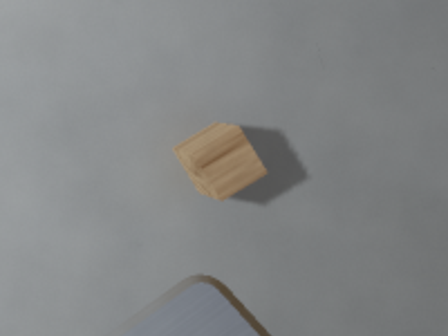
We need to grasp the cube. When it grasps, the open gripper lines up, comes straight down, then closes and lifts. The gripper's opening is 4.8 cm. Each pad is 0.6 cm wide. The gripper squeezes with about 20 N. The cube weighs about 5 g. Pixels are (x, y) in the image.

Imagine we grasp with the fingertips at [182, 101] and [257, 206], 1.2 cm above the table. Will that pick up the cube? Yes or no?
Yes
